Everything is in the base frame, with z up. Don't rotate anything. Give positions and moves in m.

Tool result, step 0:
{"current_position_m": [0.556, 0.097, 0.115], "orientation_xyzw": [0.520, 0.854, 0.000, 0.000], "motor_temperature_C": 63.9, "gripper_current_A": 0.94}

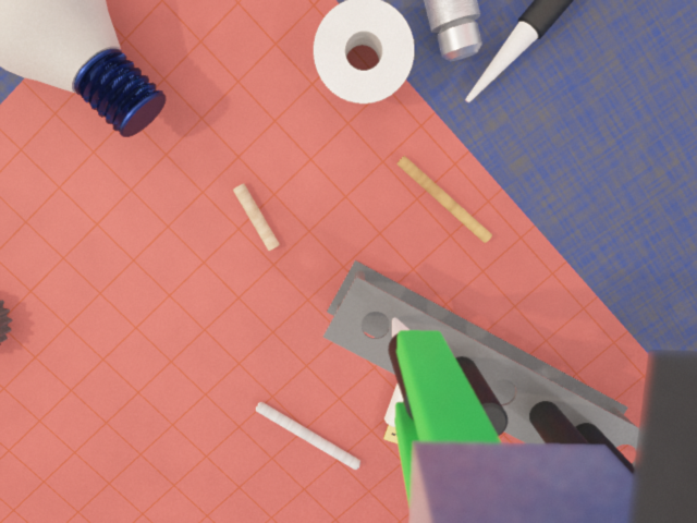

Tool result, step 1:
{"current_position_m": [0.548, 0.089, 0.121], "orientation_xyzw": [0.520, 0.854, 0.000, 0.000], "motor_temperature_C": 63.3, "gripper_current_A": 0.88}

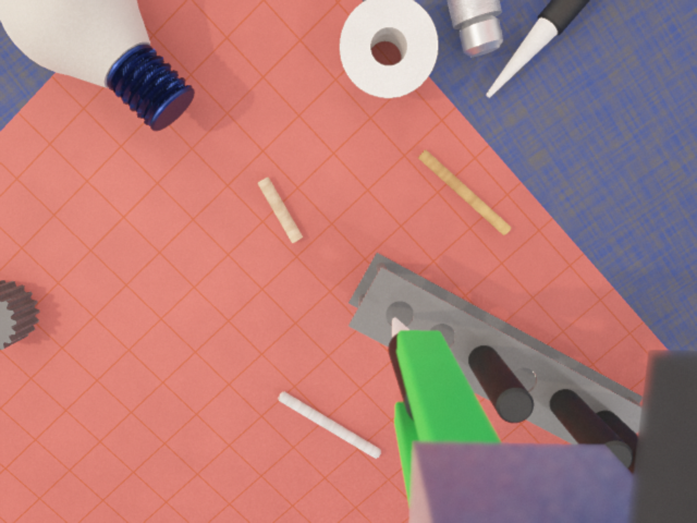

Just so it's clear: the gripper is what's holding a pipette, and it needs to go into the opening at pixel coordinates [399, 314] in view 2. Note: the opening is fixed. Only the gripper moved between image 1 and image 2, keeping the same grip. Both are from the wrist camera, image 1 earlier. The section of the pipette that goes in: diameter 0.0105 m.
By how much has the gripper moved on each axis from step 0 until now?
[-0.008, -0.008, 0.006]
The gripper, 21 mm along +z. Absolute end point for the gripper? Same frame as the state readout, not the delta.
[0.548, 0.089, 0.142]
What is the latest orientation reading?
[0.520, 0.854, 0.000, 0.000]
